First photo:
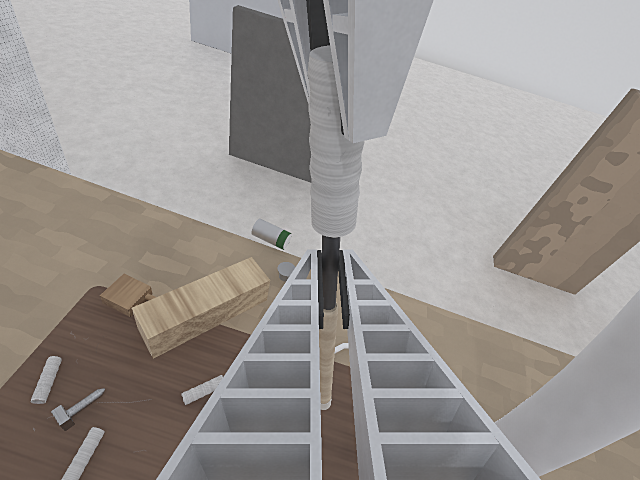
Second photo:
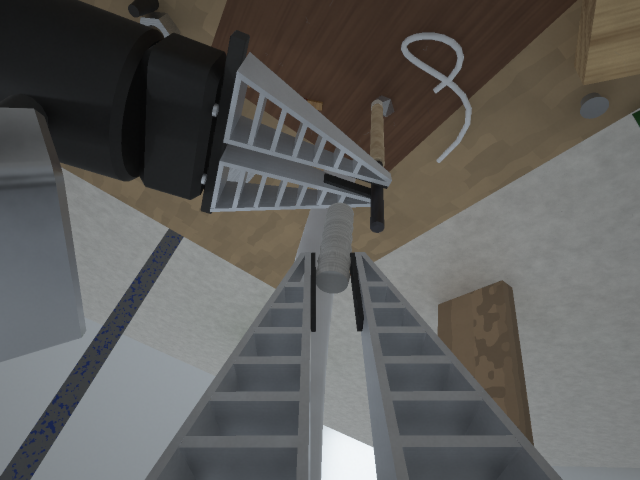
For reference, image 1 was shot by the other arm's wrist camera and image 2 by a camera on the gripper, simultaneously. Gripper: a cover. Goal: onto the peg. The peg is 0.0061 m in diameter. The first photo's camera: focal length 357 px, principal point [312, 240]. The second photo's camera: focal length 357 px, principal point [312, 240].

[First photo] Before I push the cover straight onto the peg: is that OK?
No. Move the cover 17 mm farther from the camera. Then push it straight on.
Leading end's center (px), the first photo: [333, 223]
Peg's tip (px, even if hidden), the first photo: [333, 185]
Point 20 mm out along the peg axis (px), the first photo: [336, 119]
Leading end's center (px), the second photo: [340, 213]
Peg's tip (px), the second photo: [377, 228]
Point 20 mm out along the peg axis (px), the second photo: [377, 260]
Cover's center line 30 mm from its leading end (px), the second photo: [334, 262]
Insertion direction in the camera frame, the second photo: [0.14, -0.64, 0.76]
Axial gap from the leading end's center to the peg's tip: 0 mm
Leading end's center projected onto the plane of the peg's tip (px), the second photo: [340, 213]
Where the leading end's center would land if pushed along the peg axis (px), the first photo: [333, 223]
